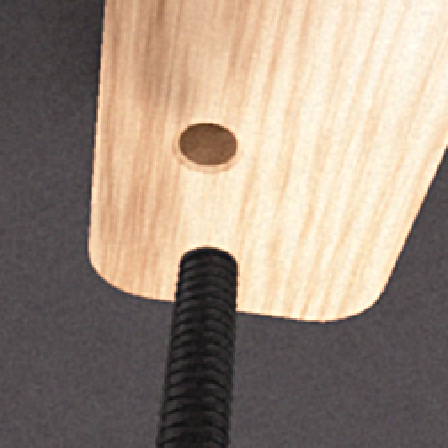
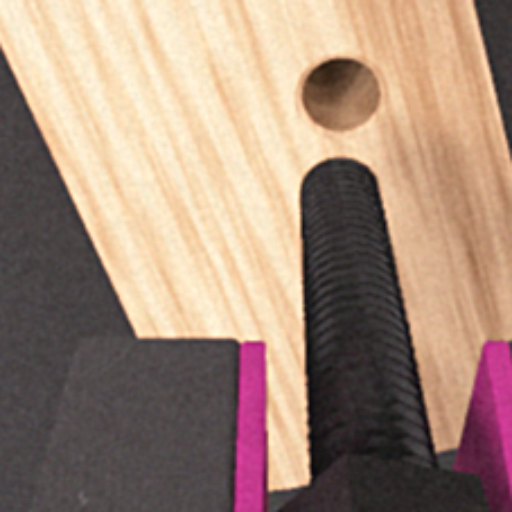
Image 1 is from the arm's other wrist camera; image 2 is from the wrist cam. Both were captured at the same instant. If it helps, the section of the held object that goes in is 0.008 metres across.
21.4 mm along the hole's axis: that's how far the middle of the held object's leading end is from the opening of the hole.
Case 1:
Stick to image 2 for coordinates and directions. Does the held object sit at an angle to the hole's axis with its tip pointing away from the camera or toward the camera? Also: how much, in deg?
0°

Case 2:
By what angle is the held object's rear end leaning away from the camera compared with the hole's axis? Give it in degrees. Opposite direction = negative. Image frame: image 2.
0

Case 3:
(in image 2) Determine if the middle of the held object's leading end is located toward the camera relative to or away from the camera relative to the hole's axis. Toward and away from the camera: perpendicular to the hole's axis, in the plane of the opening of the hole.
away

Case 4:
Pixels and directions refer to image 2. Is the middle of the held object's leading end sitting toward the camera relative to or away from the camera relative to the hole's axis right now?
away

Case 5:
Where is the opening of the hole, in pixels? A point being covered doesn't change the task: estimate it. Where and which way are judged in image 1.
(207, 148)

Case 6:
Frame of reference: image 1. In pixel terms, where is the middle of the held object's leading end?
(209, 264)

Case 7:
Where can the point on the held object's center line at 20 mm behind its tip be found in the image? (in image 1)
(194, 421)

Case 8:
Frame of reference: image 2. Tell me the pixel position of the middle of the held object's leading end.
(339, 191)

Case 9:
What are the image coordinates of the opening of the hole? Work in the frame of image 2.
(341, 97)

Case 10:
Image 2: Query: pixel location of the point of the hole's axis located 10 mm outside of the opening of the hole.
(346, 131)

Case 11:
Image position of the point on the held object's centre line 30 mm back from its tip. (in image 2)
(363, 387)

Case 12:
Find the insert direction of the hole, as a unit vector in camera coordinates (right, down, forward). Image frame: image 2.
[0.00, -0.44, 0.90]

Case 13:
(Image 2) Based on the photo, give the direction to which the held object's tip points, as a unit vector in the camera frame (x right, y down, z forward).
[0.00, -0.44, 0.90]

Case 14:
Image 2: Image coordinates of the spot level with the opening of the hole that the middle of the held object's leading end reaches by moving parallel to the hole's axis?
(328, 109)

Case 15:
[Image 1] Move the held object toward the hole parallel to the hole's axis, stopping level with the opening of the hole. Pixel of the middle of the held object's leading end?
(220, 146)
